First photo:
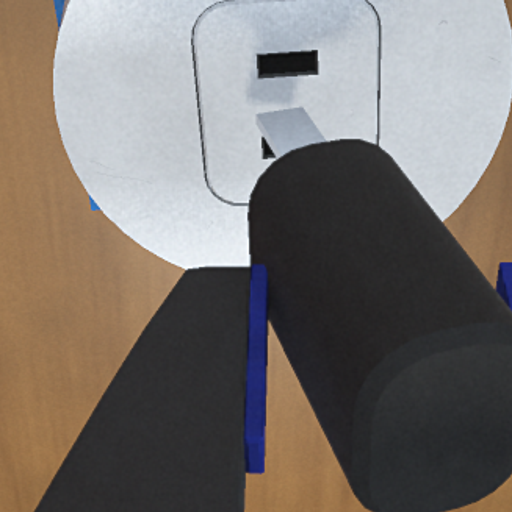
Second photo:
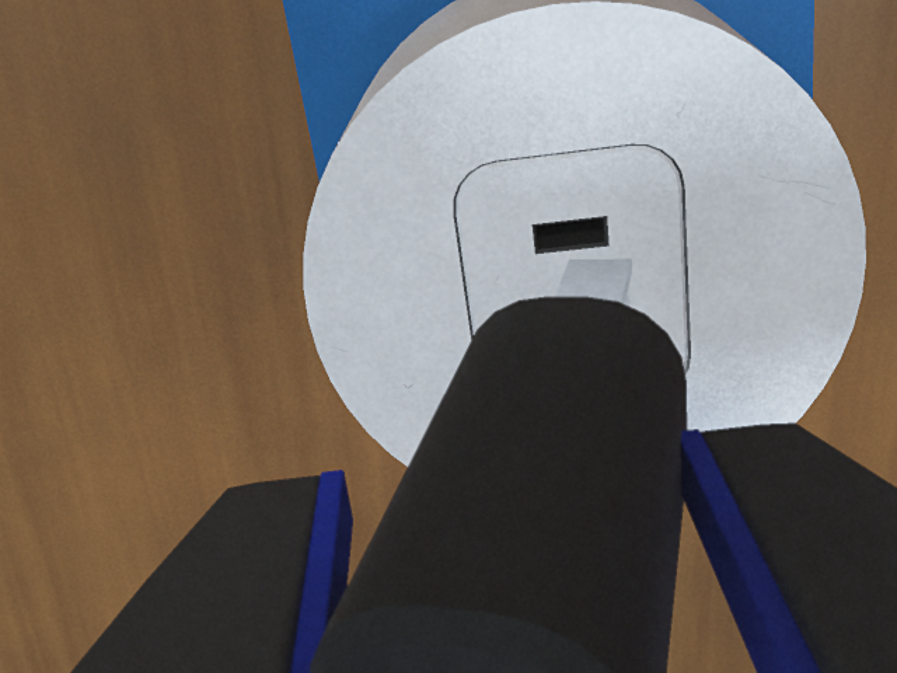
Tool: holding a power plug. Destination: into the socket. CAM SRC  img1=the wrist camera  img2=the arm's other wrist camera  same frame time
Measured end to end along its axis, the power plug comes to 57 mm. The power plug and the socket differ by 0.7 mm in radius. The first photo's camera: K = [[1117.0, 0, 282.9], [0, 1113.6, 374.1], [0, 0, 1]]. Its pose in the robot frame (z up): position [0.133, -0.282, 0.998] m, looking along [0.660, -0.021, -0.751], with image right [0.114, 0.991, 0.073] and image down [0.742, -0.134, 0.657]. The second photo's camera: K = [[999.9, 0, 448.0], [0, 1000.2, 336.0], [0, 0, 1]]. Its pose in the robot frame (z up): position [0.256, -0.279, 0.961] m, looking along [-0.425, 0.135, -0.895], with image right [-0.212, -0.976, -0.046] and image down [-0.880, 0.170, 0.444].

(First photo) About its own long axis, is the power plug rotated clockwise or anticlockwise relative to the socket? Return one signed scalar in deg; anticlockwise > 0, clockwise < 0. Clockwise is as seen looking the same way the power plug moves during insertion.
-1

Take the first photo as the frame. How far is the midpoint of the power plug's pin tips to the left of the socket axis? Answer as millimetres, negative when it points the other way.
2

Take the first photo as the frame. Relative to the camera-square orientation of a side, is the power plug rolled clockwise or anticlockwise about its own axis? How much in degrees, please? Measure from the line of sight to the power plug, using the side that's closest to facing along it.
Clockwise, 27°

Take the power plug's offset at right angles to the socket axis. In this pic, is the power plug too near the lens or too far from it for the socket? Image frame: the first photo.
Too far

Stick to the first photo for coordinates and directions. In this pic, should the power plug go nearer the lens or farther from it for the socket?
Nearer

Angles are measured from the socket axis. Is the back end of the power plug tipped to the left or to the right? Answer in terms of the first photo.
right
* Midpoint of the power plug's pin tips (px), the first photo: (279, 157)
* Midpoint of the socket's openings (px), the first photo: (289, 106)
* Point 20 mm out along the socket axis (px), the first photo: (301, 180)
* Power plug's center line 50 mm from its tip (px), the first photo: (422, 388)
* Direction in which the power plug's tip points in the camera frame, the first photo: [-0.29, -0.61, 0.74]
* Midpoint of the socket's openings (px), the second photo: (575, 286)
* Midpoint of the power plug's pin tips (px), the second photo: (603, 319)
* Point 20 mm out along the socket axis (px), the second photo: (589, 367)
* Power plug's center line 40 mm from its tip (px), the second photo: (531, 579)
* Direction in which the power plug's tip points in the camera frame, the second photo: [0.26, -0.47, 0.84]
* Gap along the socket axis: 12 mm
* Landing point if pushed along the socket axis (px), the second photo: (594, 275)
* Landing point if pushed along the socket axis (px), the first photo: (273, 114)

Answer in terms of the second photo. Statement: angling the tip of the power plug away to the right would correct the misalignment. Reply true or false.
false

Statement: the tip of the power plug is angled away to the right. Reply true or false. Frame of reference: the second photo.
true

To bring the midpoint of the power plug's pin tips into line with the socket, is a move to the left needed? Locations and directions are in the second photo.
Yes

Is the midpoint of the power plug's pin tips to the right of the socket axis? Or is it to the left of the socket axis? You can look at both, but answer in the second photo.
Right
